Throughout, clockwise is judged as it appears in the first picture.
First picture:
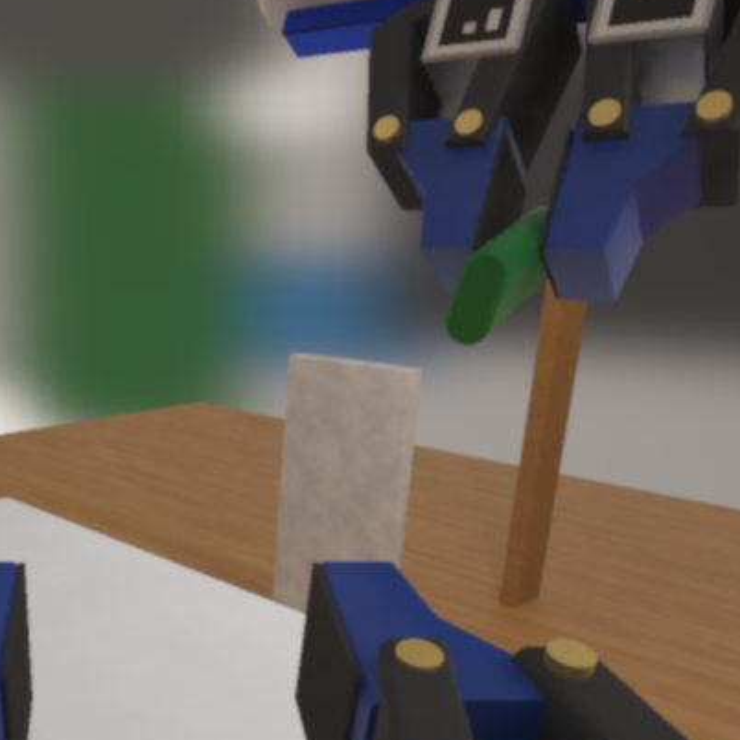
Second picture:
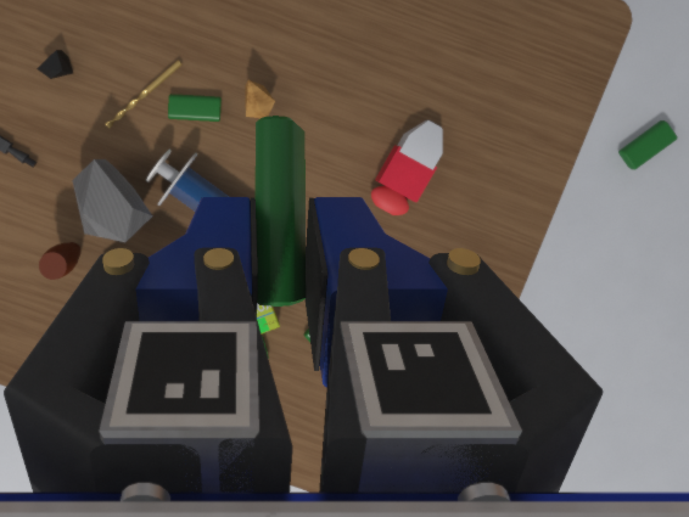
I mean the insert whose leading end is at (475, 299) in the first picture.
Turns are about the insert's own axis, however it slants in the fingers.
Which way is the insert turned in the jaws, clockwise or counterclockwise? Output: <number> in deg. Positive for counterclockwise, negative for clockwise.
-18

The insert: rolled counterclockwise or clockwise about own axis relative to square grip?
Clockwise
